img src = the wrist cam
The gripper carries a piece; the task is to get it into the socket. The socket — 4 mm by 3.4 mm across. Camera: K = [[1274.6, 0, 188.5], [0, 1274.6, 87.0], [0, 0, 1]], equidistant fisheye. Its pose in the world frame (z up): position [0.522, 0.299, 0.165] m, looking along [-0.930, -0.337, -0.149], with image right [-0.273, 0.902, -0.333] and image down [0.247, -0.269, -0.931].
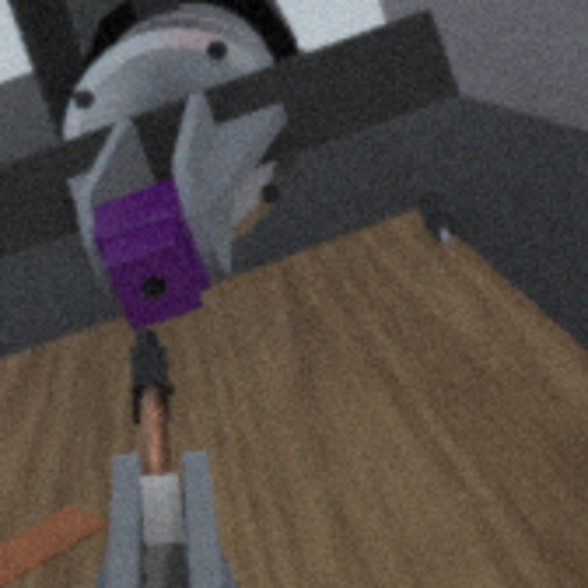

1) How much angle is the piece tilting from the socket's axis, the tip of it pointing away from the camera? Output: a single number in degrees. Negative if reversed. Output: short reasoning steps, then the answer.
If it were straight, the piece would be seen about 27° from end-on
It's seen about 27° from end-on
Its rear end leans 27 - 27 = 0°
Final answer: 0

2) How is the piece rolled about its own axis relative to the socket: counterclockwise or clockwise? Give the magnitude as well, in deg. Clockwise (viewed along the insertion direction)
Hard to tell from this view: somewhere between 46 degrees clockwise and 9 degrees clockwise. I'd look again from closer, or from another side.

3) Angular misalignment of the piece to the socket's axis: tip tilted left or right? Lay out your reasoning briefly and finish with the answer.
Tip at (146, 339)
50 mm back along its center line: (165, 560)
If it were straight, that would be at (150, 563)
The difference has a component of 15.1 px right
At about 10.07 px/mm, that's 15.1 / 10.07 = 1.5 mm
Its rear end leans asin(1.5 / 50) = 2° that way, so its tip points left
Final answer: Left

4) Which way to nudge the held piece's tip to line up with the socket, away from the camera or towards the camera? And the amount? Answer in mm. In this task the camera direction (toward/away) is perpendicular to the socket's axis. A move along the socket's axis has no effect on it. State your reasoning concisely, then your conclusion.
Tip at (146, 339), socket at (153, 287)
Gap along the axis ≈ 22.6 mm
Pushed straight in, it lands at (144, 271)
Its miss has a component of 16.4 px towards the camera
Scale that way ≈ 6.02 px/mm
Offset = 16.4 / 6.02 = 2.7 mm
Final answer: Away, 2.7 mm

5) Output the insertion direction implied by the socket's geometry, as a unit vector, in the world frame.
[-0.95, -0.29, 0.12]

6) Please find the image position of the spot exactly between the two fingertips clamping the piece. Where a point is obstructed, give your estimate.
(161, 501)

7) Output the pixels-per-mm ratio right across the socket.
6.6

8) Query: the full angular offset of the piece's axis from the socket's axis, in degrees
2 degrees
